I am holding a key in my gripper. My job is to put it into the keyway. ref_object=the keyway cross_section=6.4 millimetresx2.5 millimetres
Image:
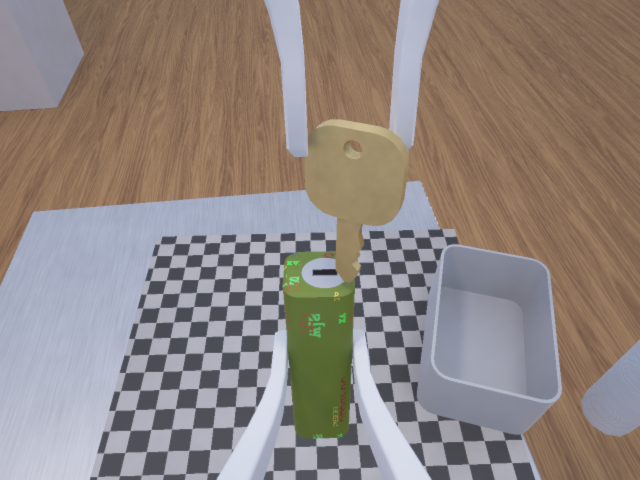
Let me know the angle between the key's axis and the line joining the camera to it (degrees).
47

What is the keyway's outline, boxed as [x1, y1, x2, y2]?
[312, 269, 337, 275]

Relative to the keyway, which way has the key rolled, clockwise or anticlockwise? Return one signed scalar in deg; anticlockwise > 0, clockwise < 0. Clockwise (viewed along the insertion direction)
-25

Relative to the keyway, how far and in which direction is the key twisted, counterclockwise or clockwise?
It's twisted 25° clockwise.

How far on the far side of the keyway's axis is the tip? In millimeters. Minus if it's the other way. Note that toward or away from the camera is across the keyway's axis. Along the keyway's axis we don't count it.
-6.0

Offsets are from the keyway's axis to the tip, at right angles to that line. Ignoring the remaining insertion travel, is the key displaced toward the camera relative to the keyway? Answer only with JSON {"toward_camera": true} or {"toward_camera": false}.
{"toward_camera": true}

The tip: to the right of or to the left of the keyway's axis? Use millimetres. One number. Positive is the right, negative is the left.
5.9

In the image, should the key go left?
Yes

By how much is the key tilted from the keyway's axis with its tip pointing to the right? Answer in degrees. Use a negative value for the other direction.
-1

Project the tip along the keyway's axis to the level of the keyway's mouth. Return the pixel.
(348, 288)

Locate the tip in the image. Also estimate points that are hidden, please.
(348, 279)

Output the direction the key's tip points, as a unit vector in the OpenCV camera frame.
[0.00, 0.79, 0.61]

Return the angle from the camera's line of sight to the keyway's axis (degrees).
50

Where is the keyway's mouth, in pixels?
(324, 272)

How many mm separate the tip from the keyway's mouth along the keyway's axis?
3.1 mm

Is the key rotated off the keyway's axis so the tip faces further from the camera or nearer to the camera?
Further

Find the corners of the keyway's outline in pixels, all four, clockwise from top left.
(312, 269), (337, 269), (337, 275), (312, 275)

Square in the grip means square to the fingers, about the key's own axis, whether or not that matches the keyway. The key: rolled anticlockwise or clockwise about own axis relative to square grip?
Clockwise
